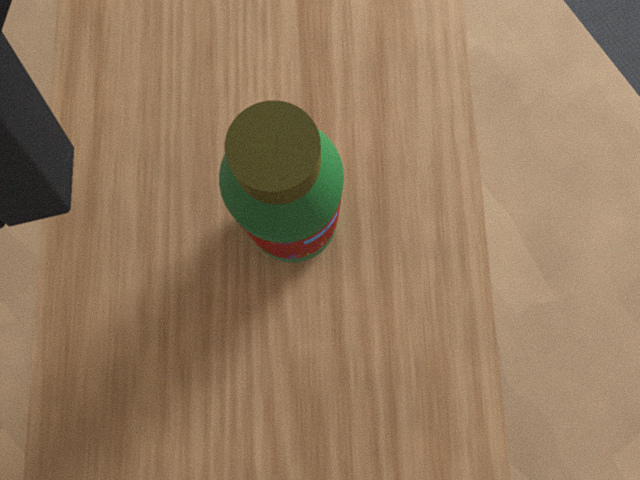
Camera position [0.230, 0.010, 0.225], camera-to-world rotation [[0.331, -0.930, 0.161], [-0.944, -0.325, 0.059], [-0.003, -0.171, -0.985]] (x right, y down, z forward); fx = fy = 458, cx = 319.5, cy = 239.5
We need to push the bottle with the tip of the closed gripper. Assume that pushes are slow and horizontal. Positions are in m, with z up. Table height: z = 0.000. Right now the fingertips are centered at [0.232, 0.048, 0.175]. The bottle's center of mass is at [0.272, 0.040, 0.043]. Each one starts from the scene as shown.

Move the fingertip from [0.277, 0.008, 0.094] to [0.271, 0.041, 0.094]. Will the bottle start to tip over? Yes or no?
Yes

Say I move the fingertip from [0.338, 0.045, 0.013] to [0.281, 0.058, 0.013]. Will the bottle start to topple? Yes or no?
No

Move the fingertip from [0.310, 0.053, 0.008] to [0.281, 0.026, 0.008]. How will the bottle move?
It slides along, and stays upright.
